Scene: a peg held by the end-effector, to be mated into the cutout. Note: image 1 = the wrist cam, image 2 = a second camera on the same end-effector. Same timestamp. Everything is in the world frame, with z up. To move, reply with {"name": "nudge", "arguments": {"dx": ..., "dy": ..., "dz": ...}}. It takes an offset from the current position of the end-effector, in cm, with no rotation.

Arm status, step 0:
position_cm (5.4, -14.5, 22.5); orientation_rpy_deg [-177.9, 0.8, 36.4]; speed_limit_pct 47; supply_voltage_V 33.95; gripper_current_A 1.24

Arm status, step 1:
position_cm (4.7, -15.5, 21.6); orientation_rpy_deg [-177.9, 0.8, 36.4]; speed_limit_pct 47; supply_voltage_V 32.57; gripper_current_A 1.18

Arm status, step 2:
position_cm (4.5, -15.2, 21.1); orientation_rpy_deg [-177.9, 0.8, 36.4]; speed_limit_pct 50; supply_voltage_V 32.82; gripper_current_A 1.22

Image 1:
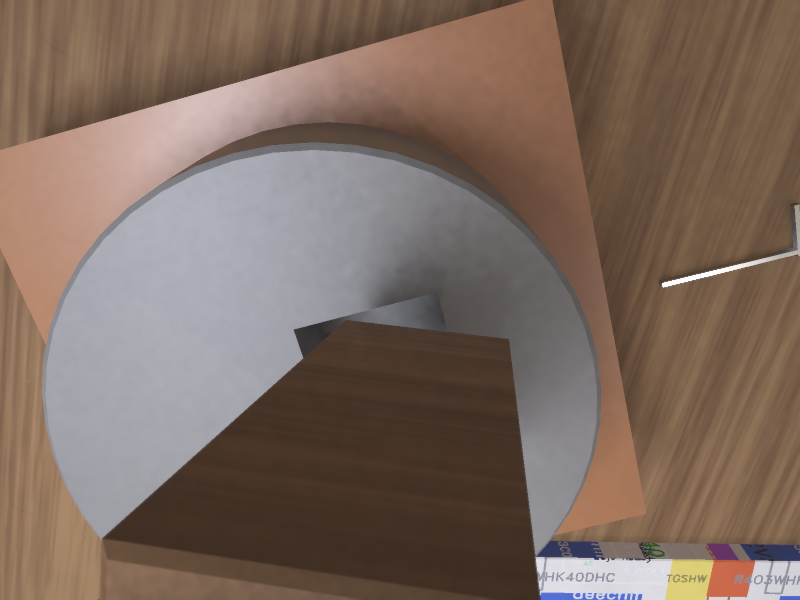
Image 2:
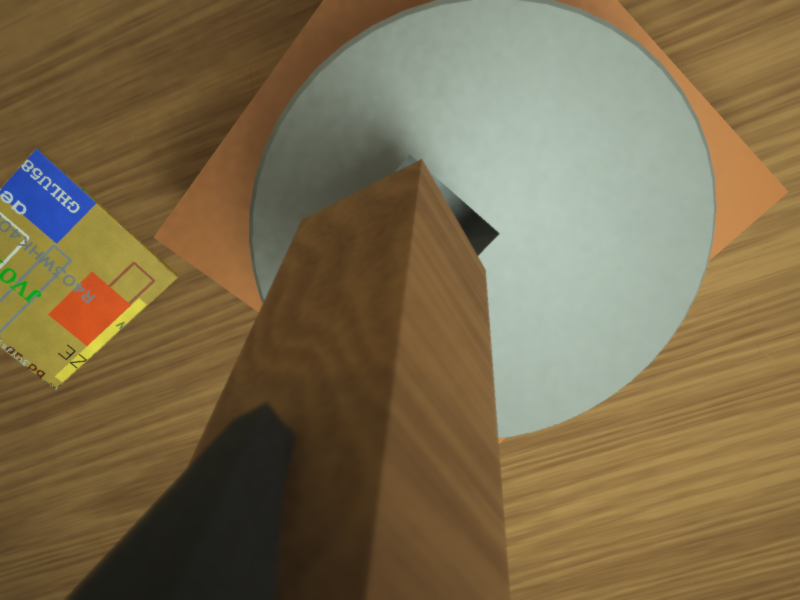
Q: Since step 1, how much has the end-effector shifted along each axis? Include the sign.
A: (-0.2, 0.3, -0.5)
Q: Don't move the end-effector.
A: {"name": "nudge", "arguments": {"dx": 0.0, "dy": 0.0, "dz": 0.0}}
